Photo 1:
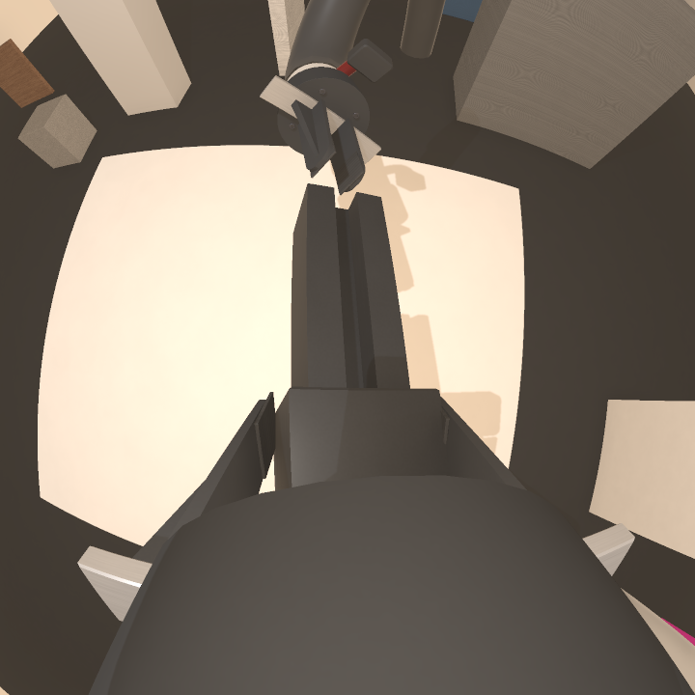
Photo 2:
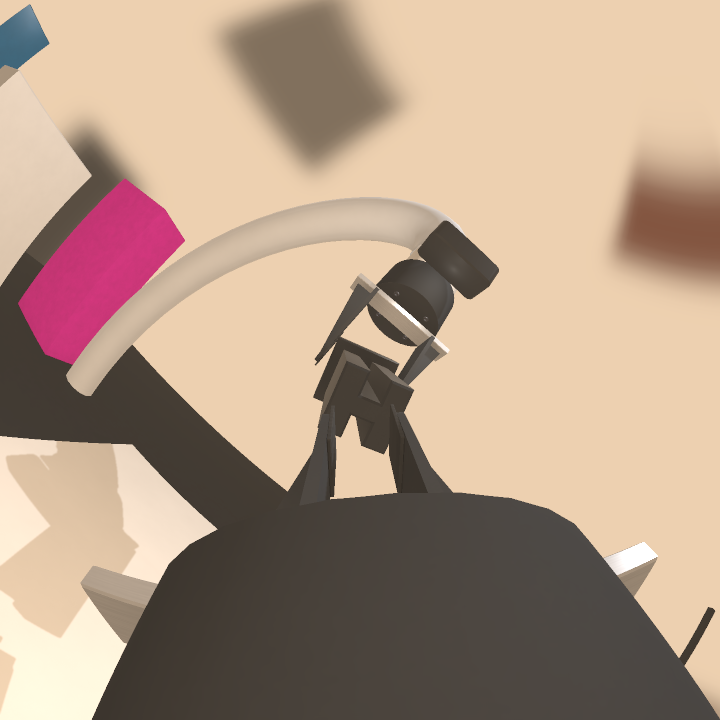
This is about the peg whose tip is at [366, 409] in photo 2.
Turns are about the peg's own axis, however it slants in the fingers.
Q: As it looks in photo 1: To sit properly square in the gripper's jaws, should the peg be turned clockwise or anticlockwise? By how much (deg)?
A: 16.5° anticlockwise
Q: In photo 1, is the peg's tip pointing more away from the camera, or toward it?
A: Away
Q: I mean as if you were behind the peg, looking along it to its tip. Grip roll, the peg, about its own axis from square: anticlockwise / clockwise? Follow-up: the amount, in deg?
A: 16.5° clockwise
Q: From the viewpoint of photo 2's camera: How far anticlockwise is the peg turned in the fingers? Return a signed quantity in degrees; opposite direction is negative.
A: 16.5
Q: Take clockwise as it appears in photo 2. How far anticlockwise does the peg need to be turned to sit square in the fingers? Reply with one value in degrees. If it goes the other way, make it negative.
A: -16.5
